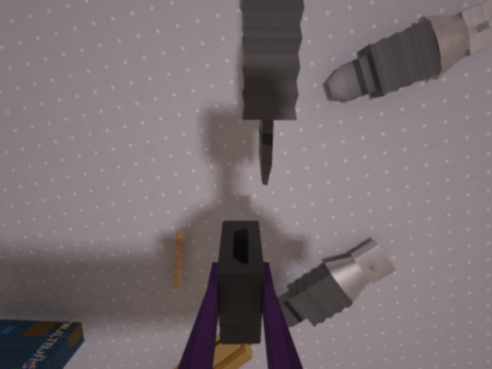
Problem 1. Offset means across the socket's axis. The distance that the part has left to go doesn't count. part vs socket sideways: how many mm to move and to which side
8.4 mm, left

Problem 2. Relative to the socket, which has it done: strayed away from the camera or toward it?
away

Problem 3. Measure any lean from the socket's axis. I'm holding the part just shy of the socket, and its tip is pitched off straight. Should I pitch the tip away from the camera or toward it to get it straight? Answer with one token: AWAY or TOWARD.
AWAY

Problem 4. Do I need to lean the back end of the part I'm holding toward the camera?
Yes.
